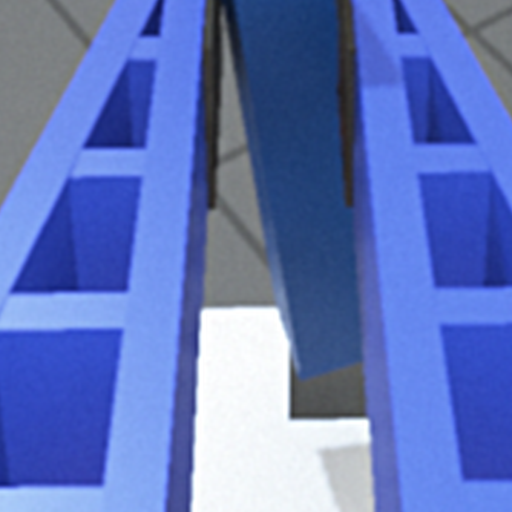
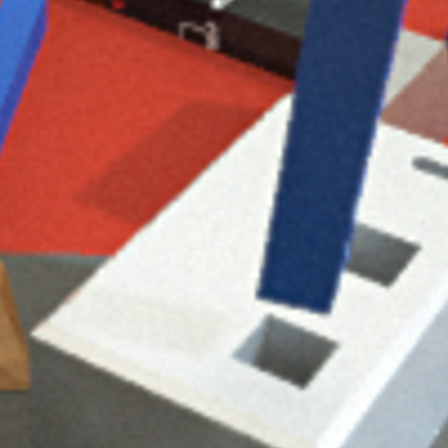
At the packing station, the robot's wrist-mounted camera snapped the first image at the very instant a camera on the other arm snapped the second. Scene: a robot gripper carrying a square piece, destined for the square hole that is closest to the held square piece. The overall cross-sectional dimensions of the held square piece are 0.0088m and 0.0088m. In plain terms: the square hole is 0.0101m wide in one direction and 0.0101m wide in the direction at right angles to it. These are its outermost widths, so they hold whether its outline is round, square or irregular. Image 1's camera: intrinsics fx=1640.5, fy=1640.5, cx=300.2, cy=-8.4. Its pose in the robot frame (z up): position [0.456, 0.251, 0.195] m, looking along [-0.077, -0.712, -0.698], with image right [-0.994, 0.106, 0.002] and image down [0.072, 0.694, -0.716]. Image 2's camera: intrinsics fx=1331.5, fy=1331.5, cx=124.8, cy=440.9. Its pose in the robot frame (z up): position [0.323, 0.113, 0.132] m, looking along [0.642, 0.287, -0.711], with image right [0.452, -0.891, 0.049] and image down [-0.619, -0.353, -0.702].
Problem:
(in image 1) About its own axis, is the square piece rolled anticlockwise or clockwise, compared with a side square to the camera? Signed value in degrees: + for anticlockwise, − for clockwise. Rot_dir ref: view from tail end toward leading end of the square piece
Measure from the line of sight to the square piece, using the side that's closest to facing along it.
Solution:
10
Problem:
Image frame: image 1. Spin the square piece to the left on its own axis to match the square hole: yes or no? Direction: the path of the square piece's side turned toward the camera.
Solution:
yes
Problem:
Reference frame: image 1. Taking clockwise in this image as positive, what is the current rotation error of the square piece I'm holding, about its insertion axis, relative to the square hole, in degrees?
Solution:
-16°
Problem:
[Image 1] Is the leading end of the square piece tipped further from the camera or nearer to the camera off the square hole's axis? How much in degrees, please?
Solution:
further, 1°
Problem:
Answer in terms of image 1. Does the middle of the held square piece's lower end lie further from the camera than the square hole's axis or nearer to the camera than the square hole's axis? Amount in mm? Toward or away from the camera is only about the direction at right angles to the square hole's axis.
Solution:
0.0 mm
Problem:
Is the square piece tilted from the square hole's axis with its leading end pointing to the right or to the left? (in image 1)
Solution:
right
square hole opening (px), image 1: (330, 383)
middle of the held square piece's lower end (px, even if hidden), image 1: (326, 340)
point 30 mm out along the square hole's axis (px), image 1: (334, 226)
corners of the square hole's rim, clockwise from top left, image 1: (287, 347), (370, 346), (374, 420), (288, 421)
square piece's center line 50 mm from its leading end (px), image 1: (282, 41)
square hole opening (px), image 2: (286, 350)
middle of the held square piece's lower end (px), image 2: (298, 291)
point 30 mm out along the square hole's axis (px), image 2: (324, 134)
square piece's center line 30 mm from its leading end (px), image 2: (350, 45)
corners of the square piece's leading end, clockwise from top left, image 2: (272, 266), (336, 281), (325, 316), (259, 300)
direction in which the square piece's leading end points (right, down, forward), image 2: [-0.09, 0.76, 0.65]
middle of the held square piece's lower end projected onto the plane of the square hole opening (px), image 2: (288, 347)
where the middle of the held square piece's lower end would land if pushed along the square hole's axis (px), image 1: (325, 382)
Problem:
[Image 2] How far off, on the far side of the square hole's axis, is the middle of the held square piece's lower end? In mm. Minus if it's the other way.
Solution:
0.5
